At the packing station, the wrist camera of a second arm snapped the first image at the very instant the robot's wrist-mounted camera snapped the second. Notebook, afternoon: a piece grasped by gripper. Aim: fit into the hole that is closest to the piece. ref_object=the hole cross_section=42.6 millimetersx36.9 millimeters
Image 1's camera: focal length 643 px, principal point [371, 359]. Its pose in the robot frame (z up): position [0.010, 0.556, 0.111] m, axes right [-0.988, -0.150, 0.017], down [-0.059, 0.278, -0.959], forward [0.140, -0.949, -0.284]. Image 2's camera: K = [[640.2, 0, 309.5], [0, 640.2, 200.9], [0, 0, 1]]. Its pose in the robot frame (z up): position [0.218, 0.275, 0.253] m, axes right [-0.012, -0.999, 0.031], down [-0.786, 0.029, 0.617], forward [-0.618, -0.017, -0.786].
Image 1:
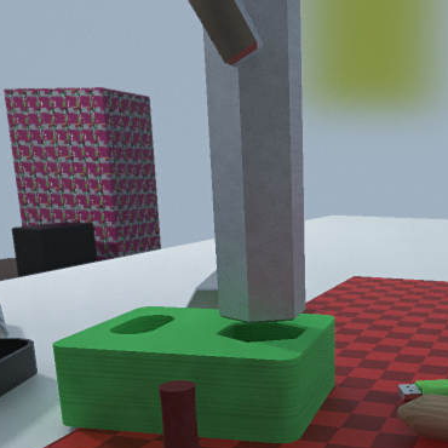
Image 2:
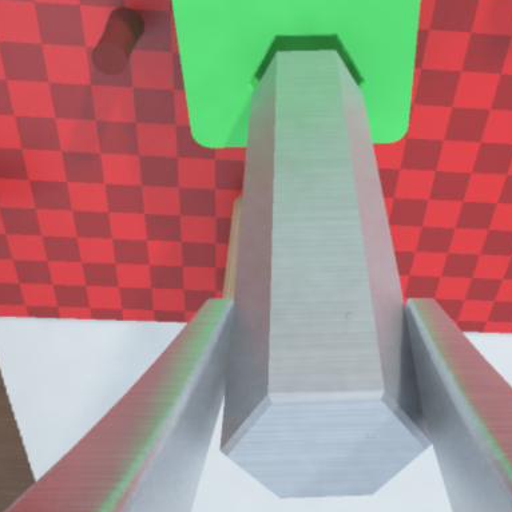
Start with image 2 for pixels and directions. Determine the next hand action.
It's lined up and straight, so slide it straight in.
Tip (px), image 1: [263, 314]
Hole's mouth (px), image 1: [263, 330]
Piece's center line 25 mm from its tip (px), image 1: [261, 261]
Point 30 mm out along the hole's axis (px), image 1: [261, 267]
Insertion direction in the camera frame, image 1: [-0.02, 0.96, 0.28]
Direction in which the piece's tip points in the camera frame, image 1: [-0.01, 0.96, 0.28]
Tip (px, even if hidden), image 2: [307, 94]
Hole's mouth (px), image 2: [306, 83]
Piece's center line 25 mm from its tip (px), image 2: [308, 130]
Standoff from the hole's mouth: 0.8 cm
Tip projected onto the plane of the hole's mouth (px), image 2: [306, 84]
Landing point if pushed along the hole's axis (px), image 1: [264, 330]
